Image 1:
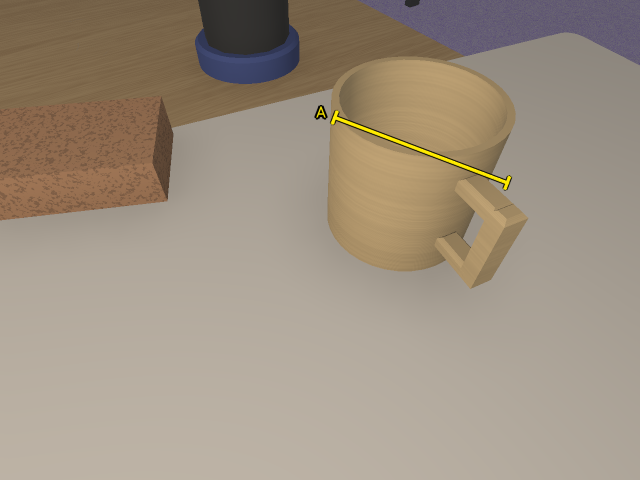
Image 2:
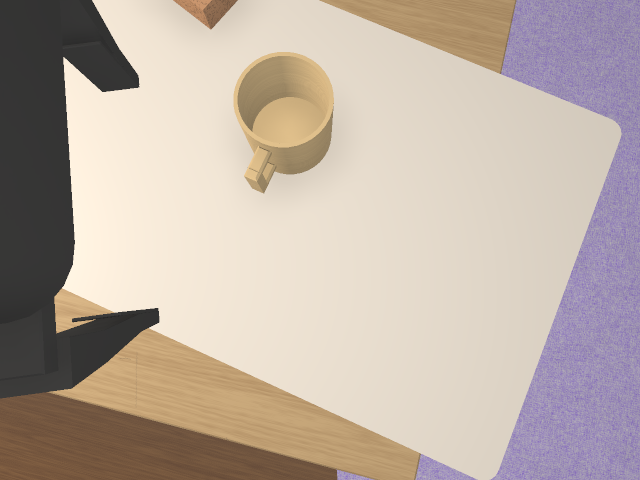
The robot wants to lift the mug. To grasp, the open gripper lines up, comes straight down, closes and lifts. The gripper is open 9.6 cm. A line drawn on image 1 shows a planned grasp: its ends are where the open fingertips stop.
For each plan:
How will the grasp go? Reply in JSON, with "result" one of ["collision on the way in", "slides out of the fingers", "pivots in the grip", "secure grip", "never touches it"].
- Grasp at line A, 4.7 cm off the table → {"result": "secure grip"}
